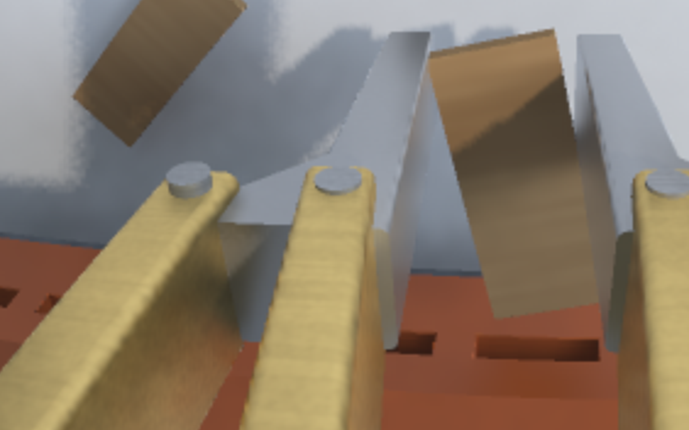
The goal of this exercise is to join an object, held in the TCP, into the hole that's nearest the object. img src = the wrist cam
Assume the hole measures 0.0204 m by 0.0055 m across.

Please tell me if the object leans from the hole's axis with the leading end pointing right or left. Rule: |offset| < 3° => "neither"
Right
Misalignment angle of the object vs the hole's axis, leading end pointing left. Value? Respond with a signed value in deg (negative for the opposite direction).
-12
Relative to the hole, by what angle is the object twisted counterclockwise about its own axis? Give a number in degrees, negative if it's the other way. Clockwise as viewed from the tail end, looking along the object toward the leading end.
2
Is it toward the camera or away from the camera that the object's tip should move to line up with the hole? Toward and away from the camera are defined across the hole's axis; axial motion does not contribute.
Toward
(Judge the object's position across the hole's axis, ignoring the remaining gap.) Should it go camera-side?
Yes.
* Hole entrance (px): (537, 348)
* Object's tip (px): (549, 305)
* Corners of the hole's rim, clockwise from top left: (477, 334), (598, 338), (599, 360), (474, 356)
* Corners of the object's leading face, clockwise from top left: (495, 308), (603, 291), (604, 302), (494, 320)
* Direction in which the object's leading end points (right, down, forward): [0.22, 0.89, 0.40]
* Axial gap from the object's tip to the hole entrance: 0.7 cm
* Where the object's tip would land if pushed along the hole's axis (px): (547, 337)
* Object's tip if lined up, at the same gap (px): (539, 316)
